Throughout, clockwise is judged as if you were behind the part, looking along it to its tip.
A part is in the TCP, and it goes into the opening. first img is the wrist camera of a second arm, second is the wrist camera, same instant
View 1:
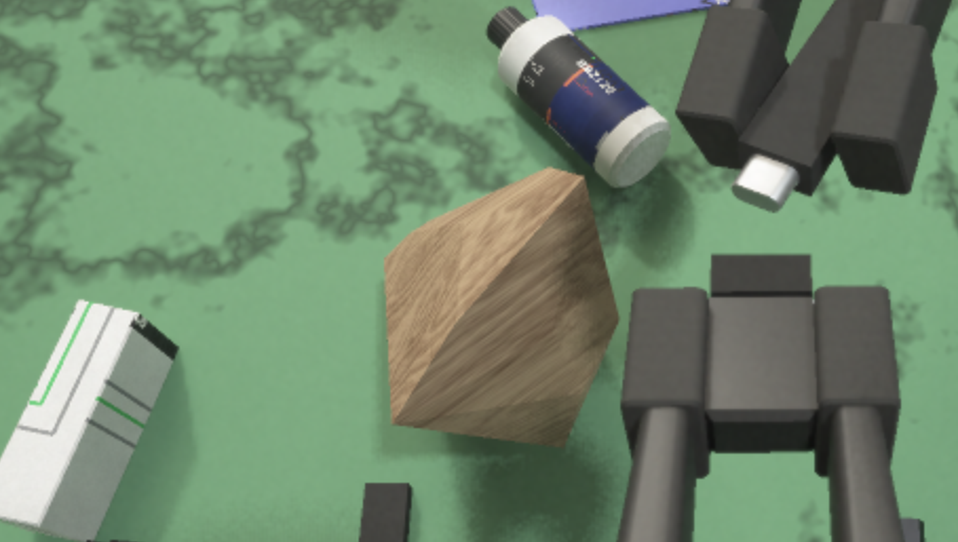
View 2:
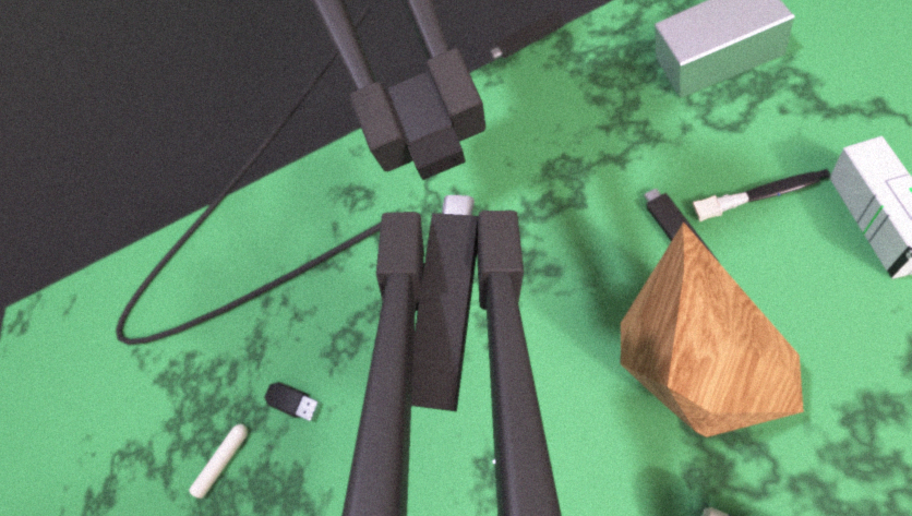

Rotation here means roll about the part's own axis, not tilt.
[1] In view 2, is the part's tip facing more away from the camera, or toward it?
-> Away
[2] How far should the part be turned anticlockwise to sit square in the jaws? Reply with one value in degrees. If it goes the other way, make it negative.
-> -7
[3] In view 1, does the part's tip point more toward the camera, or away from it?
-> Toward
